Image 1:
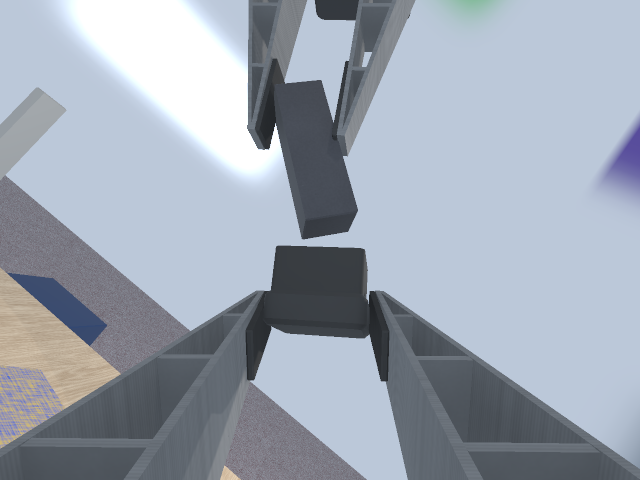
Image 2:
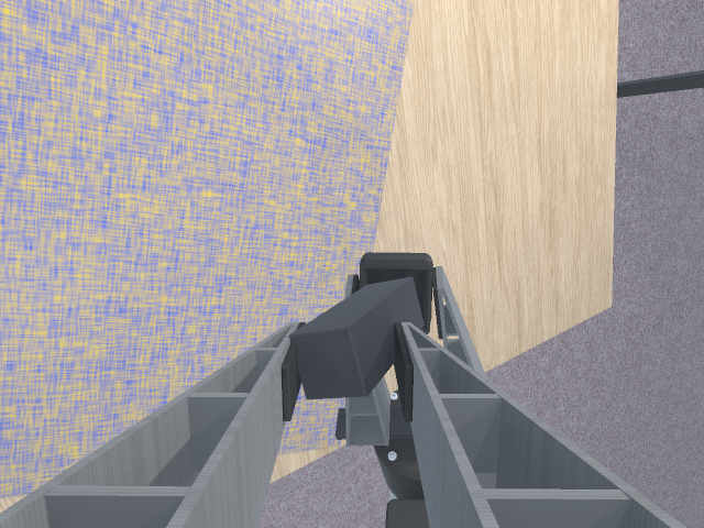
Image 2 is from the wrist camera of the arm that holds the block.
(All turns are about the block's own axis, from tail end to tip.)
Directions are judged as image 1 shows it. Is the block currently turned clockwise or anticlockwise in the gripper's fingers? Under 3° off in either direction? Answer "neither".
Clockwise
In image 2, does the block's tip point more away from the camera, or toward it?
Away
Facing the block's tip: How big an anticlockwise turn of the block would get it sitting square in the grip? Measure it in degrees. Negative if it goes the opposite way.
15
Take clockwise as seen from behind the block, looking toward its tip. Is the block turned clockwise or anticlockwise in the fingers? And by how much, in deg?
15° anticlockwise
